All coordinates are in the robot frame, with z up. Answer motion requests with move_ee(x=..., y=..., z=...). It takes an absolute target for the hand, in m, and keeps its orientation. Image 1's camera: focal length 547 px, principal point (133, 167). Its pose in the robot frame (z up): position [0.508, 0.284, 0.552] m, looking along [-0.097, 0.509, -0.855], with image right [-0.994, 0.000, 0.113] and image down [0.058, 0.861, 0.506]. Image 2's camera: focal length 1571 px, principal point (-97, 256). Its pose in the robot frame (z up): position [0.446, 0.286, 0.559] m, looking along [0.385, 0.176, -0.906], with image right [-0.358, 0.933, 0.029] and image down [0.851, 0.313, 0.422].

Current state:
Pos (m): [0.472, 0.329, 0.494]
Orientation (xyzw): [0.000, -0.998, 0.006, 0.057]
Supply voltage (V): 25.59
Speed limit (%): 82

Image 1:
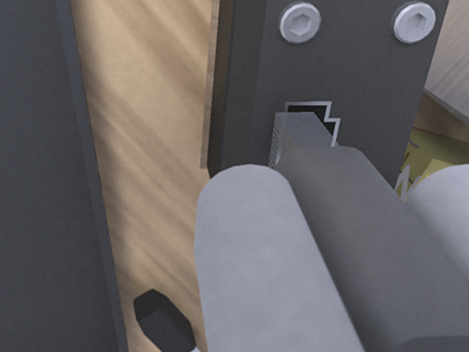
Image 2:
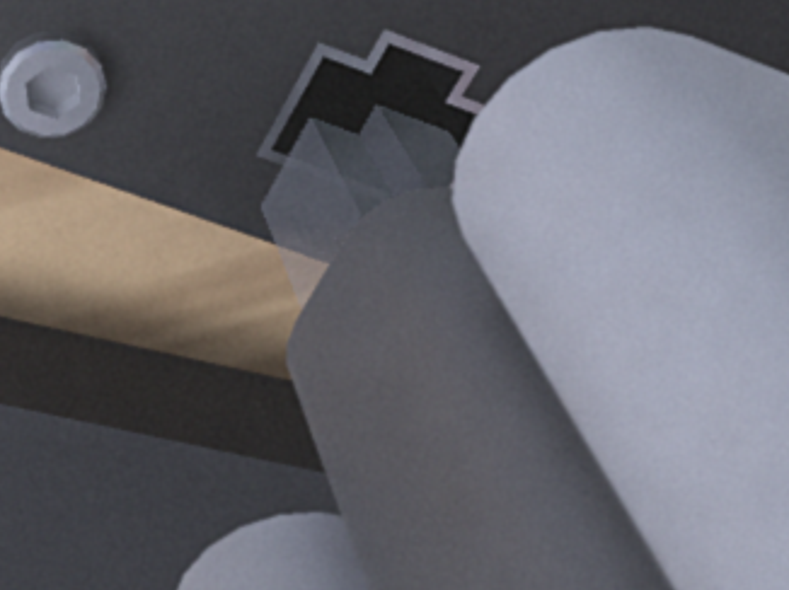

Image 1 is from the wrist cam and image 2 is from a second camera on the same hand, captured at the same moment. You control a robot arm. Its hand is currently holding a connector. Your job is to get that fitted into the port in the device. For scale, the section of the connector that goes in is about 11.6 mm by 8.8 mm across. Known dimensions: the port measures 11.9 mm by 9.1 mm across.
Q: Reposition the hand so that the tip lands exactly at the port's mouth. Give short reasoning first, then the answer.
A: Now at [0.472, 0.329, 0.494]
Move by [-0.003, 0.000, -0.002]
x: 0.472 - 0.003 = 0.469
y: 0.329 + 0.000 = 0.329
z: 0.494 - 0.002 = 0.492
Final answer: move_ee(x=0.469, y=0.329, z=0.492)
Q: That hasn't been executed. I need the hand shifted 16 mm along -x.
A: move_ee(x=0.456, y=0.329, z=0.494)
